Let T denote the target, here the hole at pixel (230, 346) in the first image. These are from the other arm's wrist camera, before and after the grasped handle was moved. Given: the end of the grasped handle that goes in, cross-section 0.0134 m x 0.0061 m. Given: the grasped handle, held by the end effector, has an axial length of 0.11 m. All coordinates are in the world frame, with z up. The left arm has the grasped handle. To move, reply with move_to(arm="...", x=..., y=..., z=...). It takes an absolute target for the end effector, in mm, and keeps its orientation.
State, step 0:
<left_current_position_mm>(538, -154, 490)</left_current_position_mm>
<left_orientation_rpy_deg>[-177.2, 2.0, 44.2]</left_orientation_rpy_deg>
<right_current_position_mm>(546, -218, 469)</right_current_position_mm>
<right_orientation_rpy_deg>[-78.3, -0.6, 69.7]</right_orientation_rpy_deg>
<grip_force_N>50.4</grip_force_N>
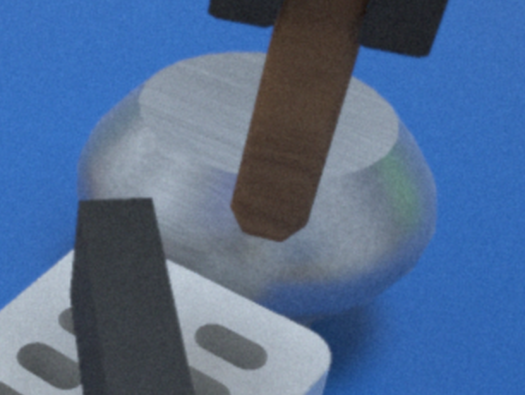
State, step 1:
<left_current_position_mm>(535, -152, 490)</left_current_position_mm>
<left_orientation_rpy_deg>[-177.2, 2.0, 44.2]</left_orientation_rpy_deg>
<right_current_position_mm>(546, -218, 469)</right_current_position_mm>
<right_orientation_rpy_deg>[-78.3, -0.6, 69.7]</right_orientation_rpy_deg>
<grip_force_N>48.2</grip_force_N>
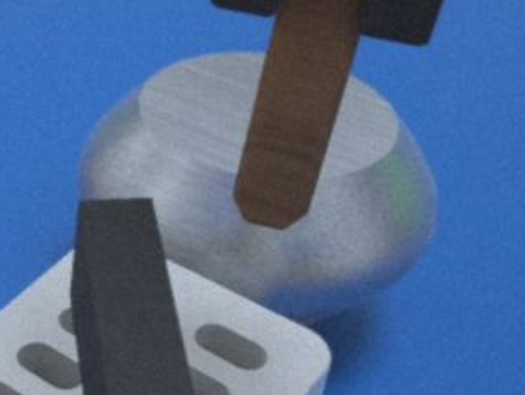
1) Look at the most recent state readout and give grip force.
48.2 N

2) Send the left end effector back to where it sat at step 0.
move_to(arm="left", x=538, y=-154, z=490)

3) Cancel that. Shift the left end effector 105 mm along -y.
move_to(arm="left", x=535, y=-257, z=490)
